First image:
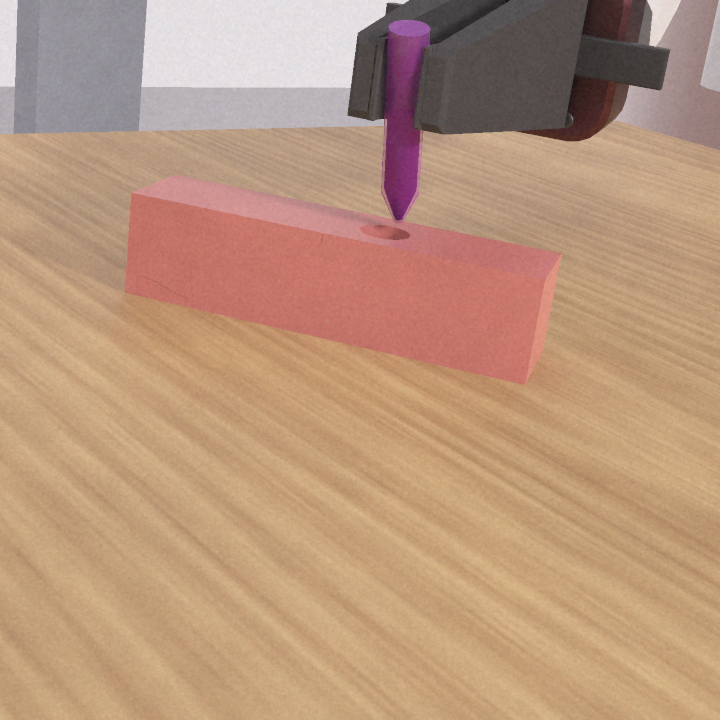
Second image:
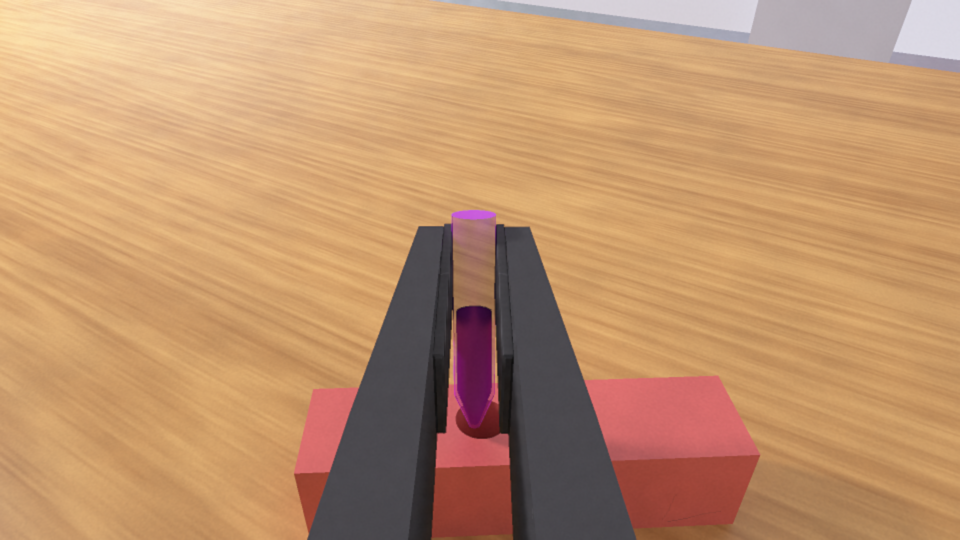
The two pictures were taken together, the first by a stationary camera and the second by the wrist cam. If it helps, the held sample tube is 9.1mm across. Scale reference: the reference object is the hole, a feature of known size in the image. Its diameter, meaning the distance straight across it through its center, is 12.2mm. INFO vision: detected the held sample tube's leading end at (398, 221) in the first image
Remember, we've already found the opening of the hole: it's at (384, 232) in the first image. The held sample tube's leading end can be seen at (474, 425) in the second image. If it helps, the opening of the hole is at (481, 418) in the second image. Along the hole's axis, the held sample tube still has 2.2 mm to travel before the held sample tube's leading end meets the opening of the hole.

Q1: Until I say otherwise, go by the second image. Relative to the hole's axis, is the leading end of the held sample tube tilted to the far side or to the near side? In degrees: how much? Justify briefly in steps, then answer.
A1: Leading end at (474, 425)
30 mm back along its center line: (474, 300)
If it were straight, that would be at (475, 321)
The difference has a component of 26.6 px to the far side
At about 3.01 px/mm, that's 26.6 / 3.01 = 8.8 mm
Its tail end leans asin(8.8 / 30) = 17° that way, so its leading end points to the near side
Answer: near side, 17°

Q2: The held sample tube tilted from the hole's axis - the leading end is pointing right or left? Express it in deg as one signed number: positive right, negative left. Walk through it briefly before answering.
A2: Leading end at (474, 425)
30 mm back along its center line: (474, 300)
If it were straight, that would be at (475, 321)
The difference has a component of 1.9 px left
At about 4.88 px/mm, that's 1.9 / 4.88 = 0.4 mm
Its tail end leans asin(0.4 / 30) = 1° that way, so its leading end points right
Answer: 1

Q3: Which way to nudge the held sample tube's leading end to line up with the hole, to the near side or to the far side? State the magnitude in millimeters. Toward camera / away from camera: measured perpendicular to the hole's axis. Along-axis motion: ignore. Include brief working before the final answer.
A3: The second image: leading end at (474, 425), hole at (481, 418)
The first image: leading end at (398, 221), hole at (384, 232)
Let g be the gap along the axis, d the offset away from the second image's camera, and s the offset to the right in the second image
s ≈ -1.6 mm
In the second image it looks -1.6 mm out along the axis: 0.67 g + 0.74 d + 0.01 s = -1.6
In the first image it looks 3.0 mm out along the axis: 0.97 g - 0.25 d + 0.08 s = 3.0
Solving: g = 2.2 mm, d = -4.1 mm
Answer: far side, 4.1 mm
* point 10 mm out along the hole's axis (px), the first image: (390, 191)
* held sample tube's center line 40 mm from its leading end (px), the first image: (407, 64)
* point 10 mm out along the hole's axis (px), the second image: (482, 387)
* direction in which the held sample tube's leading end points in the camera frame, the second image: [0.00, 0.96, 0.29]
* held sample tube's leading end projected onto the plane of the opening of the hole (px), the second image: (474, 432)
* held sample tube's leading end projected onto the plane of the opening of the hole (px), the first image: (397, 230)

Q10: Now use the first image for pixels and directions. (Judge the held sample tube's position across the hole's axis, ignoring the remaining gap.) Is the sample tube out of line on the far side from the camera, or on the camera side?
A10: On the far side from the camera, 3.5 mm.

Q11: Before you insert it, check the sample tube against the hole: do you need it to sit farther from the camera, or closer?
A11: Closer

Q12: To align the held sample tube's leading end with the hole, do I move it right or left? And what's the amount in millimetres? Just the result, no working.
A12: left, 2.8 mm

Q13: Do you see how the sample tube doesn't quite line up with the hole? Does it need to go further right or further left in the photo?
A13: It needs to go further left.
